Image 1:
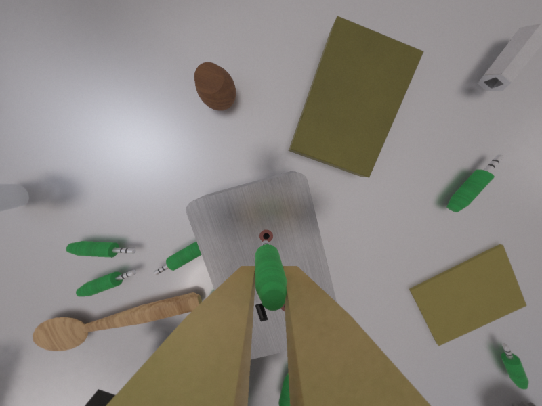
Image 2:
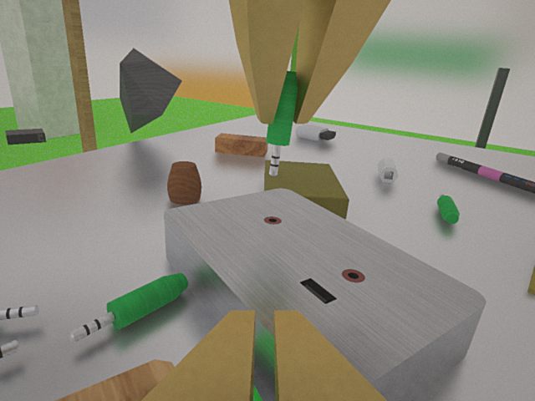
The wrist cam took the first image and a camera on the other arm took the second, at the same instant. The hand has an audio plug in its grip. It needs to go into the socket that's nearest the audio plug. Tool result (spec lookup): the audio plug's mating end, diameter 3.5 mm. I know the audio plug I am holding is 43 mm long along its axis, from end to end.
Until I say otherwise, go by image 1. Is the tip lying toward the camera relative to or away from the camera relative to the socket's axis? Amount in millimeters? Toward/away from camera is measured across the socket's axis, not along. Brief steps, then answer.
Image 1: tip at (265, 243), socket at (266, 236)
Image 2: tip at (273, 175), socket at (272, 220)
Let g be the gap along the axis, d the offset away from image 1's camera, and s the offset to the right in image 1
s ≈ -0.3 mm
In image 1 it looks 3.5 mm out along the axis: 0.34 g + 0.94 d = 3.5
In image 2 it looks 19.4 mm out along the axis: 0.9 g - 0.41 d + 0.14 s = 19.4
Solving: g = 20.0 mm, d = -3.5 mm
Final answer: Toward, 3.5 mm
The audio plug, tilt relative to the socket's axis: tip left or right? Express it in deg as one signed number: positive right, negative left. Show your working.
Tip at (265, 243)
30 mm back along its center line: (270, 276)
If it were straight, that would be at (263, 277)
The difference has a component of 6.5 px right
At about 2.98 px/mm, that's 6.5 / 2.98 = 2.2 mm
Its rear end leans asin(2.2 / 30) = 4° that way, so its tip points left
Final answer: -4
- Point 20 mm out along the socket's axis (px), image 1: (265, 250)
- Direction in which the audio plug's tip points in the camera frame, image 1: [-0.08, -0.17, 0.98]
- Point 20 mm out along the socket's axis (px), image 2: (276, 177)
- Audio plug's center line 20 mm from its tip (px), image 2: (279, 128)
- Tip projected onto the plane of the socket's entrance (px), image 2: (269, 216)
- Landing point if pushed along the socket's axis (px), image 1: (266, 230)
